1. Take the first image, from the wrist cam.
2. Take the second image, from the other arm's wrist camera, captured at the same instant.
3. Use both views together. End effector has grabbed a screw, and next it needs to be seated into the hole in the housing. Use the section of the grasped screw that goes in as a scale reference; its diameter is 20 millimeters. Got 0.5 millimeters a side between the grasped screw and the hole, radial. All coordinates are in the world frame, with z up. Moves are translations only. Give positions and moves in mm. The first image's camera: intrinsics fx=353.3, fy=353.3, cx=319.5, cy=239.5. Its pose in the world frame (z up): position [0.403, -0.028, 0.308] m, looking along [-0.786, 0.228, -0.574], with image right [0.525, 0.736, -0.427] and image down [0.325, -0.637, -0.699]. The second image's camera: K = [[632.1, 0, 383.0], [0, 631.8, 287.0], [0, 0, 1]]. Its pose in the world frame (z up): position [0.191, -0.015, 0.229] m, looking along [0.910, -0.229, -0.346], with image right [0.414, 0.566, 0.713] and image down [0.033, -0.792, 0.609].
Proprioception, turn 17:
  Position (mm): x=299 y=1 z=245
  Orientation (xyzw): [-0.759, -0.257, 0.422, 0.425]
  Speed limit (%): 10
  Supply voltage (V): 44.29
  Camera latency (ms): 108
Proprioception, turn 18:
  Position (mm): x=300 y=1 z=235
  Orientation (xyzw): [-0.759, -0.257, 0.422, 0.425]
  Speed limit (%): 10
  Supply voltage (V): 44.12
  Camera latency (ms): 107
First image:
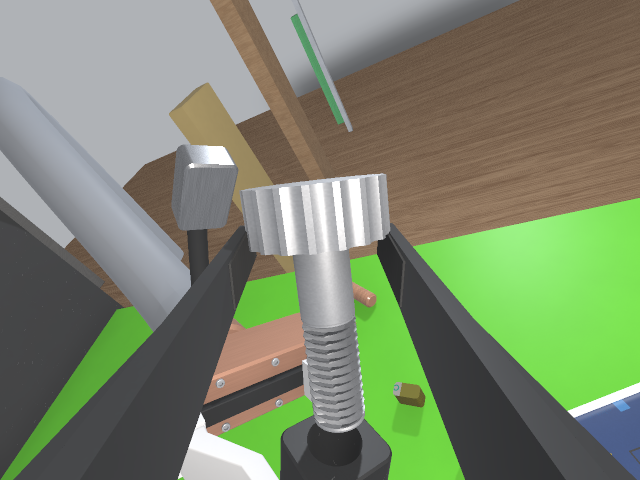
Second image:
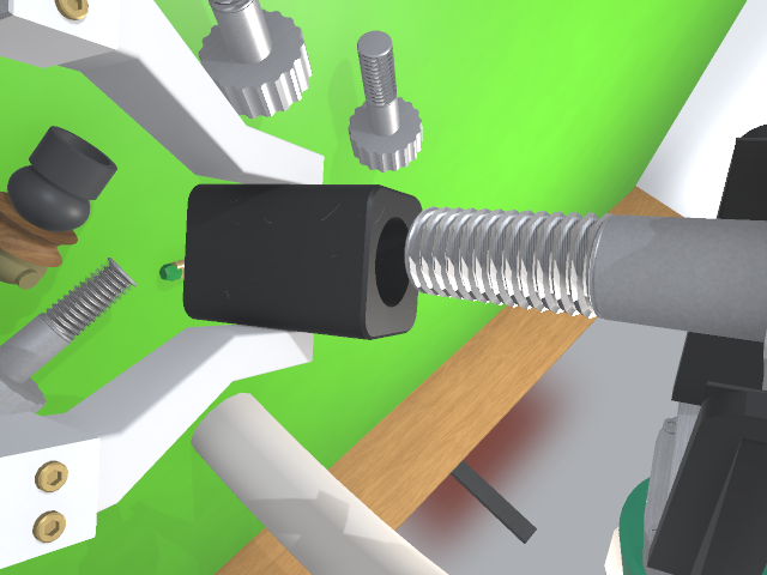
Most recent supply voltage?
44.12 V

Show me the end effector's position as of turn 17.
x=299 y=1 z=245

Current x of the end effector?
300

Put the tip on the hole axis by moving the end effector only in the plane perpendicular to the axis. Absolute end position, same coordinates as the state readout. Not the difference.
x=302 y=-1 z=237
